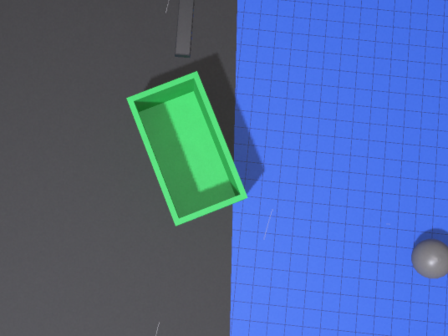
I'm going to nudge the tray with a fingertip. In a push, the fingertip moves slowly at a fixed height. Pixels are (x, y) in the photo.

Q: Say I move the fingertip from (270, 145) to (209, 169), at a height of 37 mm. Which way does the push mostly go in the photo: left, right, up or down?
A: left

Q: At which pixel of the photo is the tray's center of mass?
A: (186, 151)

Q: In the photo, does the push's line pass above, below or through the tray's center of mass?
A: Below it

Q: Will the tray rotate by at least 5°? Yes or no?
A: Yes
